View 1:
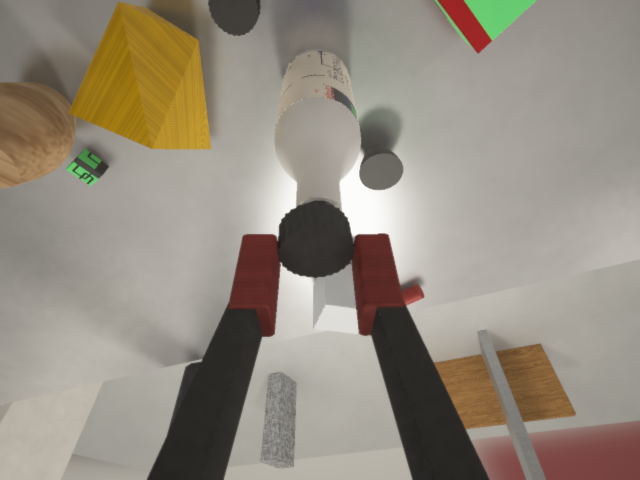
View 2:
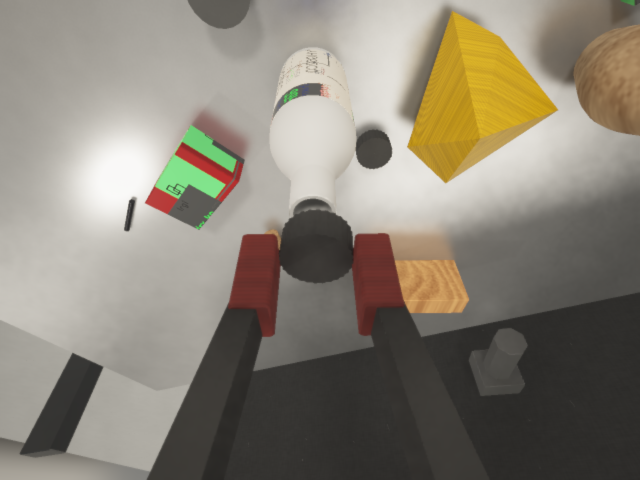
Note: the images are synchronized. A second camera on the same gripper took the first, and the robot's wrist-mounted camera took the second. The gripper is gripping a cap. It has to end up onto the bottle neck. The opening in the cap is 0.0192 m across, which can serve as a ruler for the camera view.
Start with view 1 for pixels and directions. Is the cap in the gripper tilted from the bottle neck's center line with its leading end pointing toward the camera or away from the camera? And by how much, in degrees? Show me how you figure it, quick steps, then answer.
If it were straight, the cap would be seen about 44° from end-on
It's seen about 45° from end-on
Its rear end leans 45 - 44 = 1° away from the camera, so its leading end points toward the camera
So: toward, 1 degree

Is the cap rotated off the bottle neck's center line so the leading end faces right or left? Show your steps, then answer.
Leading end at [314, 229]
10 mm back along its center line: [316, 251]
If it were straight, that would be at [314, 251]
The difference has a component of 1.6 px right
At about 3.17 px/mm, that's 1.6 / 3.17 = 0.5 mm
Its rear end leans asin(0.5 / 10) = 3° that way, so its leading end points left
So: left

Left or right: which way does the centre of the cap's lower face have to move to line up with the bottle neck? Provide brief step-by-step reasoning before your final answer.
Leading end at [314, 229], bottle neck at [318, 215]
Gap along the axis ≈ 9.2 mm
Pushed straight on, it lands at [314, 211]
Its miss has a component of 4.3 px left
Scale that way ≈ 2.79 px/mm
Offset = 4.3 / 2.79 = 1.5 mm
So: right

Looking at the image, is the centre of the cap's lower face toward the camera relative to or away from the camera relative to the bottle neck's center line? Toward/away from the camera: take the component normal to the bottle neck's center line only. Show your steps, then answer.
View 1: leading end at [314, 229], bottle neck at [318, 215]
View 2: leading end at [317, 236], bottle neck at [312, 213]
Let g be the gap along the axis, d the offset away from view 1's camera, and s the offset to the right in view 1
s ≈ -1.6 mm
In view 1 it looks 4.7 mm out along the axis: 0.67 g + 0.74 d + 0.01 s = 4.7
In view 2 it looks 7.6 mm out along the axis: 0.66 g - 0.75 d + 0.01 s = 7.6
Solving: g = 9.3 mm, d = -2.0 mm
So: toward
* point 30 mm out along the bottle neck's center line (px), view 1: [320, 283]
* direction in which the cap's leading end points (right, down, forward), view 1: [-0.06, -0.72, 0.69]
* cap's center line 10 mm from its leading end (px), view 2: [316, 258]
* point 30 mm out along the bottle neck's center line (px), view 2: [312, 281]
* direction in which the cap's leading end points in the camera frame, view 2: [0.04, -0.72, 0.70]
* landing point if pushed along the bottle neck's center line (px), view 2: [317, 217]

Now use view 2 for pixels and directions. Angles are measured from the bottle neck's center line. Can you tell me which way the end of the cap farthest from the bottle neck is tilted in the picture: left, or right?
Left

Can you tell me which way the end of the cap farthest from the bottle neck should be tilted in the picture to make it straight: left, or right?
Right
